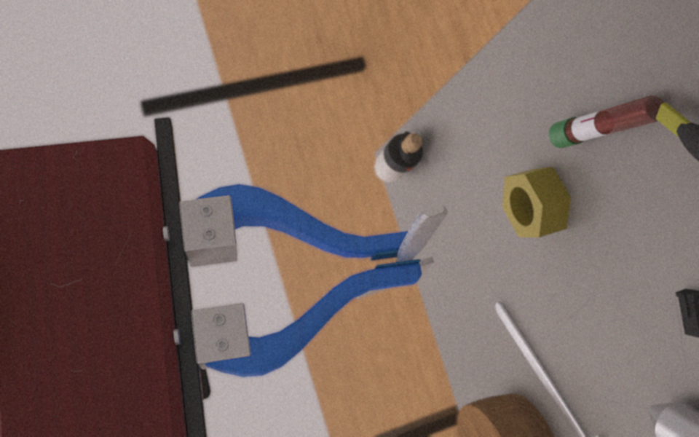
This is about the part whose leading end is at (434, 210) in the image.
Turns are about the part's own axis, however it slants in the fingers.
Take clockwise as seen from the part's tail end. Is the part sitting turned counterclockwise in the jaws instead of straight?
no
